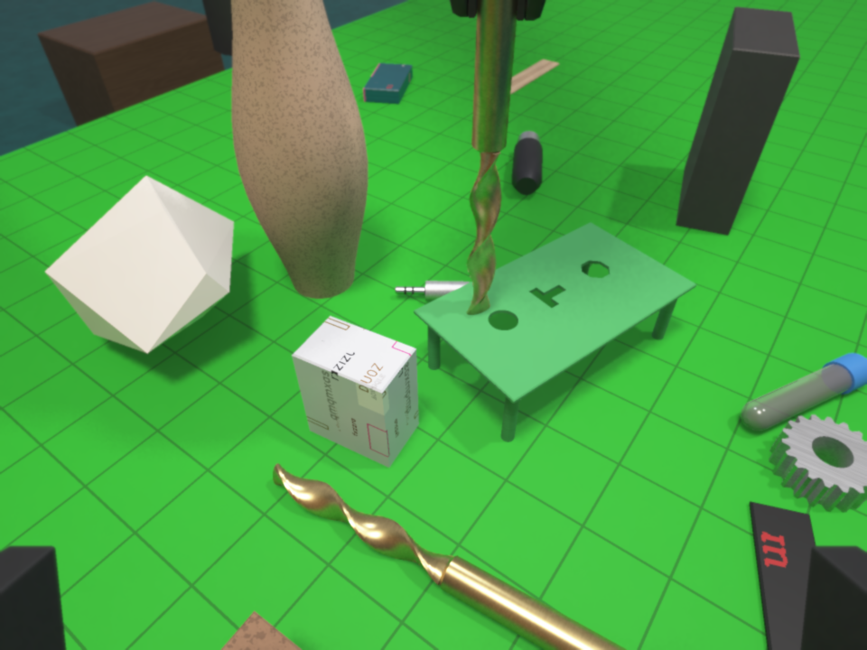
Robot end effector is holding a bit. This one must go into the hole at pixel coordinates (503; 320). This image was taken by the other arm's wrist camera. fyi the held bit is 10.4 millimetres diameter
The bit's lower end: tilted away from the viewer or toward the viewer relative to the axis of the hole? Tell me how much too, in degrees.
0°
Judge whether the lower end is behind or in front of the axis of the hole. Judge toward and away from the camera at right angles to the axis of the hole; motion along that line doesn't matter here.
Behind
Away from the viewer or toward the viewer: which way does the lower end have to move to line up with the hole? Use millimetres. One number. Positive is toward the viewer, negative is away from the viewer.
5
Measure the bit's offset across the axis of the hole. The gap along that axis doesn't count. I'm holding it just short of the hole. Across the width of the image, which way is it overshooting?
To the left.
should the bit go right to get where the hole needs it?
yes
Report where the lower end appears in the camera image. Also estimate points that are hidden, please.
(478, 309)
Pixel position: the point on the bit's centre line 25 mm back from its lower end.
(481, 255)
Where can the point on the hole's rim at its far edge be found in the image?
(503, 310)
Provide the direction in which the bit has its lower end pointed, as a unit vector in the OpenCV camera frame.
[0.00, 0.73, 0.68]
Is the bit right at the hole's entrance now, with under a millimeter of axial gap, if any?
Yes
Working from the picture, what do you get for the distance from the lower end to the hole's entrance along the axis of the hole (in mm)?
0
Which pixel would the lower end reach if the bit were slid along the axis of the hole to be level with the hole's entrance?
(478, 309)
